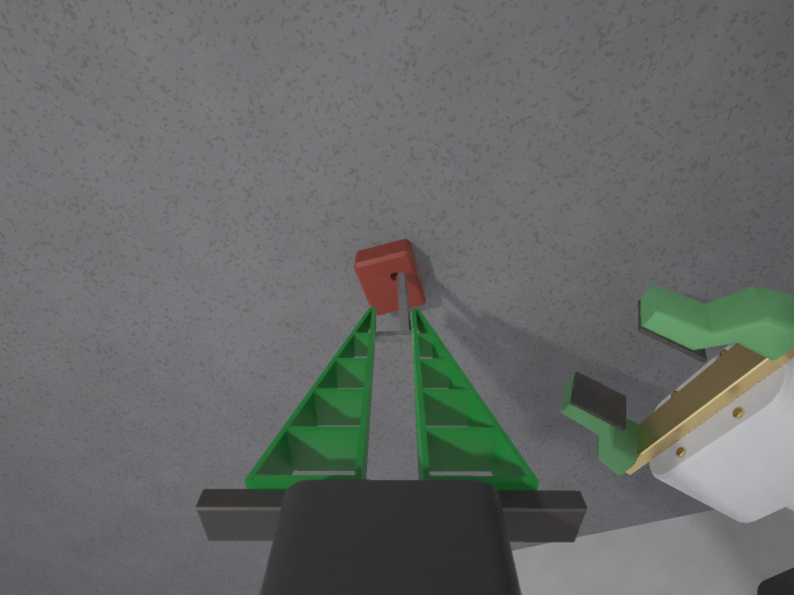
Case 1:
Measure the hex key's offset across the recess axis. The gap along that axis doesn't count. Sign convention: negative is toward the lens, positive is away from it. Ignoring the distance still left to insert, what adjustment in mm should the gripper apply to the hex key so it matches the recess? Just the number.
4
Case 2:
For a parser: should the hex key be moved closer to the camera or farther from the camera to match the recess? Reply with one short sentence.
It should be moved farther from the camera.
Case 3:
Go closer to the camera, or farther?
Farther.
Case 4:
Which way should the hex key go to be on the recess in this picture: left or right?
left
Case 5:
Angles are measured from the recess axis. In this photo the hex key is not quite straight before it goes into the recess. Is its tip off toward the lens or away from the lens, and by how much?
Toward the lens, 10°
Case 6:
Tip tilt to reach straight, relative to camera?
10° away from the camera.
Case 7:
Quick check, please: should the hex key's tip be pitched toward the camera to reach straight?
No
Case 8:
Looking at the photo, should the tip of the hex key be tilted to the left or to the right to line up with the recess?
To the right.
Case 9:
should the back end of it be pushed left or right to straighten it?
left
